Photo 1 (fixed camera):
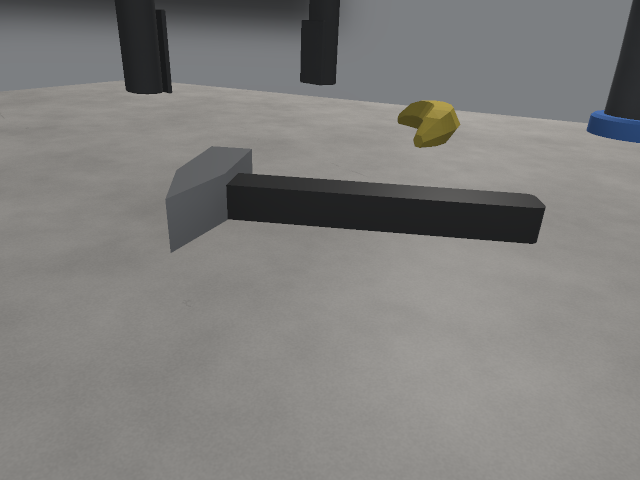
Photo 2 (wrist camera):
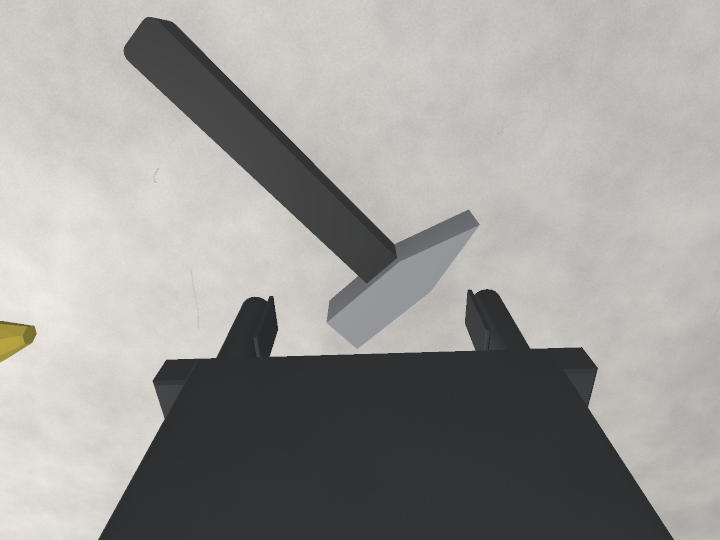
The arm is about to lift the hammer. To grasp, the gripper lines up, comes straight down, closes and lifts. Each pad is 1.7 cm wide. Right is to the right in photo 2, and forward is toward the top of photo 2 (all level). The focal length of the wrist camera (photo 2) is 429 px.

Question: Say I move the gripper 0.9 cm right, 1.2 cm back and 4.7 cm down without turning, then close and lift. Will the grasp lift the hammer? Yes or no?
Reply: Yes
